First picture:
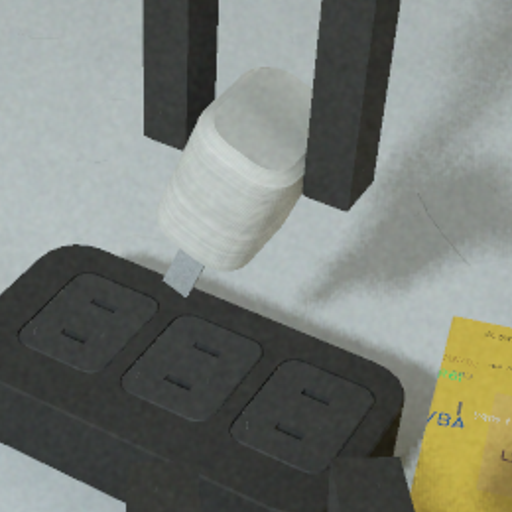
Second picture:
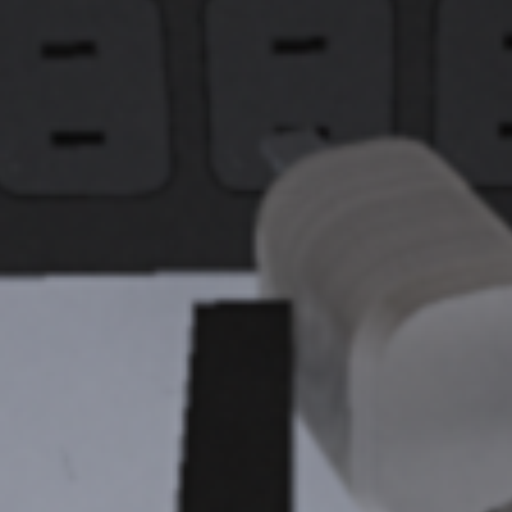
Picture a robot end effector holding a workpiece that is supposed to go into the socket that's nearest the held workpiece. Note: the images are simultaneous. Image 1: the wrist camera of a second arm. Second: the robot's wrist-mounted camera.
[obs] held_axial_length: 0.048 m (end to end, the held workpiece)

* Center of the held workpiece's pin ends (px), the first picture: (190, 271)
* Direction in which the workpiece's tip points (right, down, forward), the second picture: [-0.38, -0.50, 0.78]
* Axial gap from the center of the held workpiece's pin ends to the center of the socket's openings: 26.5 mm

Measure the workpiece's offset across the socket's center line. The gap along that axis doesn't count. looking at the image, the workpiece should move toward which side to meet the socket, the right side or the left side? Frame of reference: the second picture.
the right side

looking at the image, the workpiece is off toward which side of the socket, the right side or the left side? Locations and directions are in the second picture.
the left side

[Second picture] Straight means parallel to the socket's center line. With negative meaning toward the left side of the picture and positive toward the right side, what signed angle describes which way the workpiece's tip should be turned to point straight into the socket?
+20.9°

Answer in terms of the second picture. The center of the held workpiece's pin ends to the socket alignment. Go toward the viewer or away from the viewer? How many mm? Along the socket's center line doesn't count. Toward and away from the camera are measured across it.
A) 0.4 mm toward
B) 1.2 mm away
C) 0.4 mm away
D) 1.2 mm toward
B

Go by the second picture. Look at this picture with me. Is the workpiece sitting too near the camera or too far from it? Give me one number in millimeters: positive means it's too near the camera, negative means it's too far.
+1.2 mm
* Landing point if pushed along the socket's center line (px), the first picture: (189, 359)
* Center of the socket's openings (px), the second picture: (300, 90)

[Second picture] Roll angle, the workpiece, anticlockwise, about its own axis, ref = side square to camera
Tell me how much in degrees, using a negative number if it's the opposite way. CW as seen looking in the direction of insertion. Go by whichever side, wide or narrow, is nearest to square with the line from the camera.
-31.3
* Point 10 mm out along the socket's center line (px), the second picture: (301, 127)

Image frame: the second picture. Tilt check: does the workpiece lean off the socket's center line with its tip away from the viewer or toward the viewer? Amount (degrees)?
Away, 1.1 deg
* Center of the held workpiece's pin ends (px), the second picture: (286, 185)
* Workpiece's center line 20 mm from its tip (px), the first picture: (222, 213)

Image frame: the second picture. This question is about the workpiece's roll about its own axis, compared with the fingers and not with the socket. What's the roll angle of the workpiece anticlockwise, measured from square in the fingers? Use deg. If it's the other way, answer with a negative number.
0.1
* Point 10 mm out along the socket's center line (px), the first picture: (193, 333)
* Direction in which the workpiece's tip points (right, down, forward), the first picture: [-0.33, 0.48, 0.81]
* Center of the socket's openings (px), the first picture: (192, 365)
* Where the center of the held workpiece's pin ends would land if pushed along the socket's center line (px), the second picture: (286, 82)
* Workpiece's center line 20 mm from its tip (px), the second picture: (352, 269)

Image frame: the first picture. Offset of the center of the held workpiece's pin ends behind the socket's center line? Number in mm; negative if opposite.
1.9

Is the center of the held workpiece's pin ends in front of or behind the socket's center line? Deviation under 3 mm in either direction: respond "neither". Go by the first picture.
neither

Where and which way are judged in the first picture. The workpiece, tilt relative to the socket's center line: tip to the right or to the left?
Left

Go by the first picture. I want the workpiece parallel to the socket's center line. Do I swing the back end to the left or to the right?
Left
